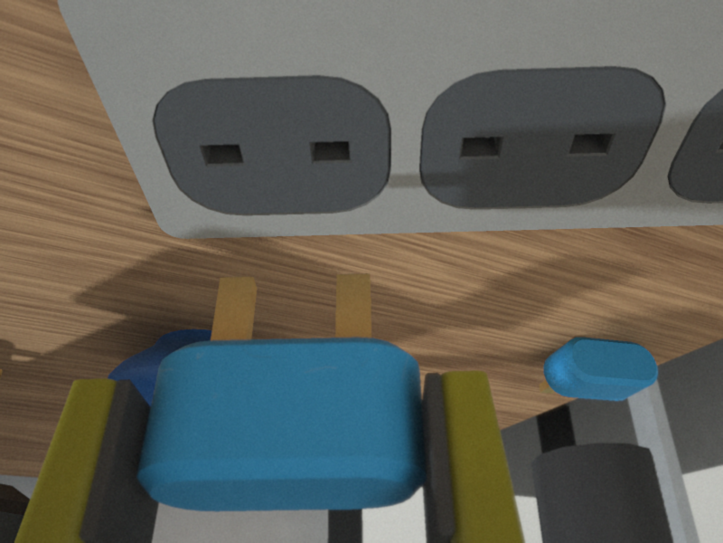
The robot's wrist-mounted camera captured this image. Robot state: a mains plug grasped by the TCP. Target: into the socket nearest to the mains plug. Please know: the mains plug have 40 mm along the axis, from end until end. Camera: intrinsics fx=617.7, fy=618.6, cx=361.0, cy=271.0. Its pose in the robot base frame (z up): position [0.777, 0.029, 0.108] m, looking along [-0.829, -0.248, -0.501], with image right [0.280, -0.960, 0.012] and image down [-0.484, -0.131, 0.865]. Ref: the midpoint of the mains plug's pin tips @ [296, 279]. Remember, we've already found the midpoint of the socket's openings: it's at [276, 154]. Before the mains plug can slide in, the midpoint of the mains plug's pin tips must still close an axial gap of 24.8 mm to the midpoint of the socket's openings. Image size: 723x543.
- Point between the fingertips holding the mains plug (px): [287, 404]
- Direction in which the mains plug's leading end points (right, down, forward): [-0.01, -0.81, 0.59]
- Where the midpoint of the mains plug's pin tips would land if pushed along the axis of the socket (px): [302, 185]
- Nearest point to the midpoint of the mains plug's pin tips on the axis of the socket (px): [267, 250]

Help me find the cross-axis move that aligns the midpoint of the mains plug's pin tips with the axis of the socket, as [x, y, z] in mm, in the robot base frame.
[7.4, 6.8, -0.9]

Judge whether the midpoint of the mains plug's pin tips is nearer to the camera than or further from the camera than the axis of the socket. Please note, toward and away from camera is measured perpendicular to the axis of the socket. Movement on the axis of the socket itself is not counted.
Further

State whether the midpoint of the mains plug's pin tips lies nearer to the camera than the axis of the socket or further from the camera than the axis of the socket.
Further

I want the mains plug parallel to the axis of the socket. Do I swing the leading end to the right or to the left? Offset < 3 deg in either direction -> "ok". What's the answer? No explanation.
ok

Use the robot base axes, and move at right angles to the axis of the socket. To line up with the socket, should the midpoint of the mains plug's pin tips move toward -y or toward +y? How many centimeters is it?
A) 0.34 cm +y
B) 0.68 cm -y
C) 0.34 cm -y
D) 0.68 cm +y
D

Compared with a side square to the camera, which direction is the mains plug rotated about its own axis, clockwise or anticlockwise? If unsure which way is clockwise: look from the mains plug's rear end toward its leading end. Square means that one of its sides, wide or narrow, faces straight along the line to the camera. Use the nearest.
Anticlockwise

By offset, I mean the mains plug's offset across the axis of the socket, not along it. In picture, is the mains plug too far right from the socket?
Yes
